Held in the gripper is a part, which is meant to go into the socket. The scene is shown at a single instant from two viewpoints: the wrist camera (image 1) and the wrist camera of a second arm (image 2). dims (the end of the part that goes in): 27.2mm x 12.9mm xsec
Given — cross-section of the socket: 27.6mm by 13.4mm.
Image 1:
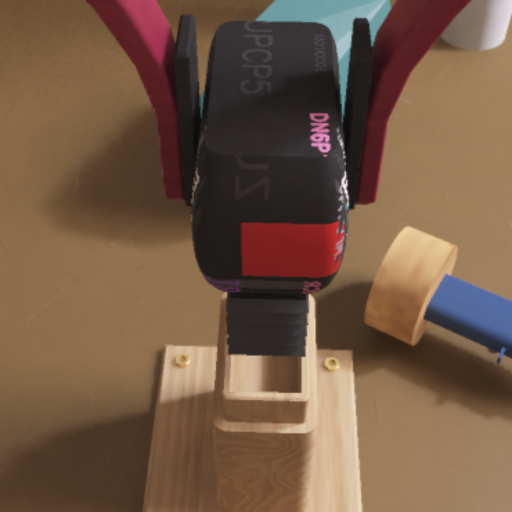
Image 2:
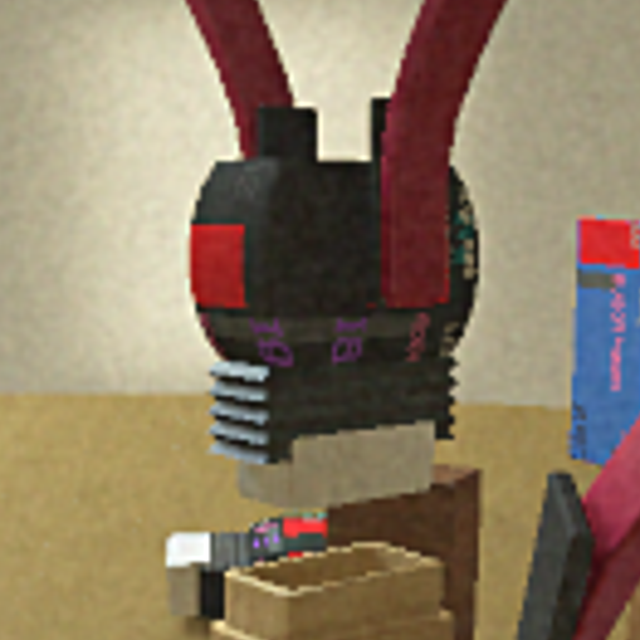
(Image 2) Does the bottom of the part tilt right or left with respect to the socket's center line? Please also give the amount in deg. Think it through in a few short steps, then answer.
Bottom at [336, 493]
30 mm back along its center line: [337, 291]
If it were straight, that would be at [337, 291]
The difference has a component of 0.0 px left
At about 7.0 px/mm, that's 0.0 / 7.0 = 0.0 mm
Its top leans asin(0.0 / 30) = 0° that way
=> 0 degrees

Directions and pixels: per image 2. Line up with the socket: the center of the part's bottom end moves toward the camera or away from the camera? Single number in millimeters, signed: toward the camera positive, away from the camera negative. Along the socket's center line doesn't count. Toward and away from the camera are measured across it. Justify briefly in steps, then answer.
Image 2: bottom at [336, 493], socket at [335, 566]
Image 1: bottom at [267, 295], socket at [266, 331]
Let g be the gap along the axis, d the offset away from image 2's camera, and s the offset to the right in image 2
s ≈ 0.0 mm
In image 2 it looks 10.8 mm out along the axis: 0.97 g + 0.26 d = 10.8
In image 1 it looks 0.0 mm across the axis (right is positive): 0.76 d - 0.66 s = 0.0
Solving: g = 11.1 mm, d = 0.0 mm
=> 0.0
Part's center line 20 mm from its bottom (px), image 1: [269, 221]
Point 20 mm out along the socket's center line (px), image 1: [268, 264]
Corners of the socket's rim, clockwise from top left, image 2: [235, 571], [373, 543], [432, 561], [292, 591]
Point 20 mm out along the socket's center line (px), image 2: [336, 434]
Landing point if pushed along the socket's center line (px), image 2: [335, 566]
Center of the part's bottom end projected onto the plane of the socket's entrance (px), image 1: [266, 331]
